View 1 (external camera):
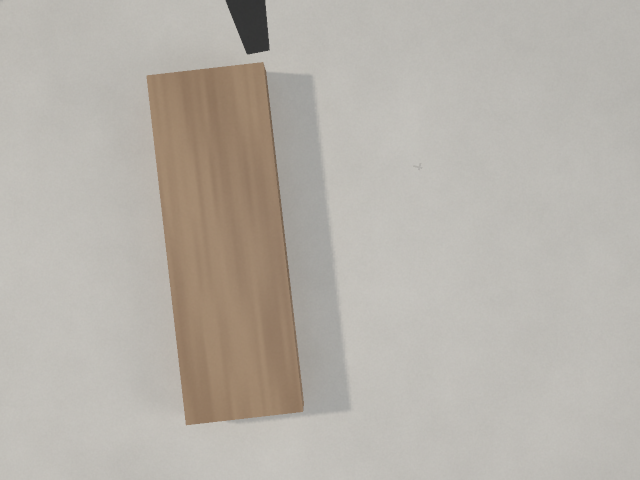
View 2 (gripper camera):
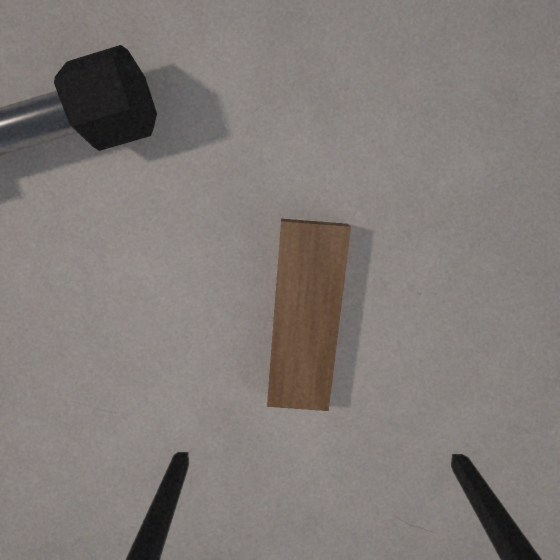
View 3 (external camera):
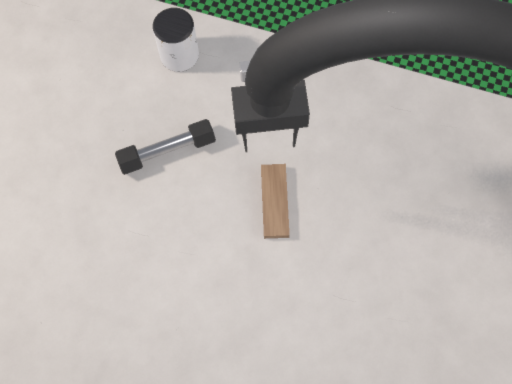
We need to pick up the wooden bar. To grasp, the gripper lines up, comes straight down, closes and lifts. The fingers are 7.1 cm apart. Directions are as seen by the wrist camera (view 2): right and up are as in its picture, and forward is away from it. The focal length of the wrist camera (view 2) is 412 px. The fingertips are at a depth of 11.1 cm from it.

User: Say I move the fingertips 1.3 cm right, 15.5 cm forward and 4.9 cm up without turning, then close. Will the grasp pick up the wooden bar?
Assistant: No

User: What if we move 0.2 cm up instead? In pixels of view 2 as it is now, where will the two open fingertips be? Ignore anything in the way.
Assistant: [188, 449] and [451, 451]

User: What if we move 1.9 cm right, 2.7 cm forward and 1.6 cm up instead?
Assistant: [261, 376] and [473, 377]

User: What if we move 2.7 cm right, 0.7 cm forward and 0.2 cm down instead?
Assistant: [287, 454] and [535, 456]

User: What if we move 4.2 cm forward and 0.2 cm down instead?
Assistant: [213, 414] and [404, 416]
